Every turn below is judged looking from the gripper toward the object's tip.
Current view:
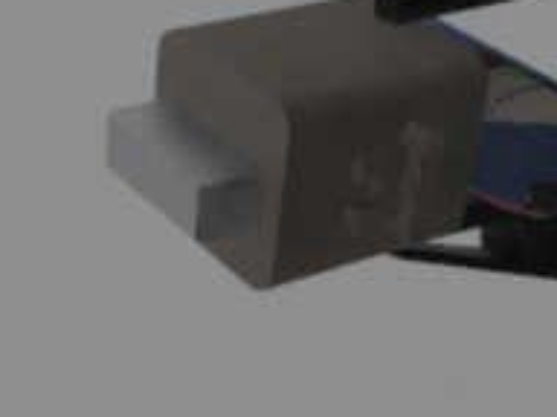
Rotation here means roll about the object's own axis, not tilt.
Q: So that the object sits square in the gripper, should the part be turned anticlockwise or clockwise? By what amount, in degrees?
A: clockwise, 13°
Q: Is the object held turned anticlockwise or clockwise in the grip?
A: anticlockwise
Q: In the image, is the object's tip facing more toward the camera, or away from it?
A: toward
